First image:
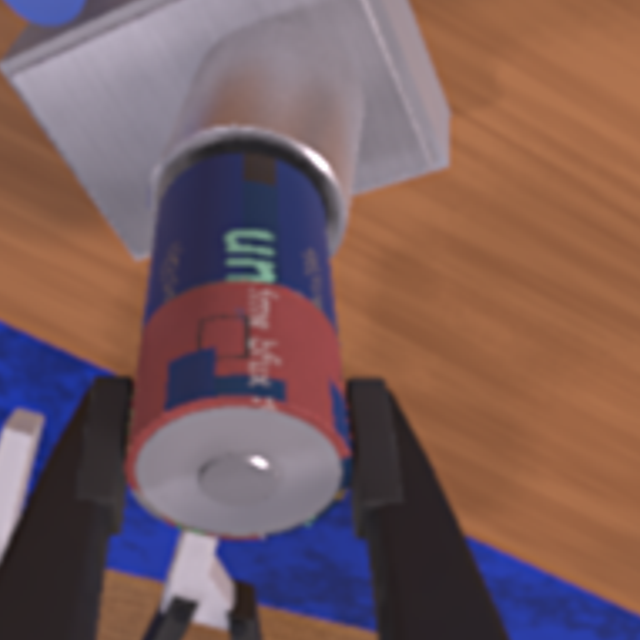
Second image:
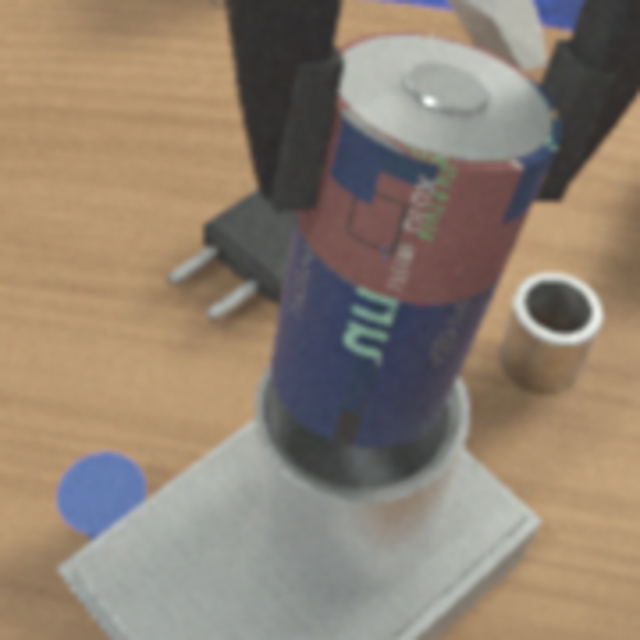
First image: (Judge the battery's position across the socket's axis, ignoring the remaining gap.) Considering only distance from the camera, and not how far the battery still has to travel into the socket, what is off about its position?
It is too close to the camera
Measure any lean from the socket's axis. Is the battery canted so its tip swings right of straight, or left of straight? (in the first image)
Left
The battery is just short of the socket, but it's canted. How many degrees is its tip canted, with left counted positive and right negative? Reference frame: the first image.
+9°
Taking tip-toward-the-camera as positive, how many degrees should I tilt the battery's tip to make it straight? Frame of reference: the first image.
4 degrees
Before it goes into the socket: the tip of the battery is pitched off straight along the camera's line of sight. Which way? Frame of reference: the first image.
Away from the lens
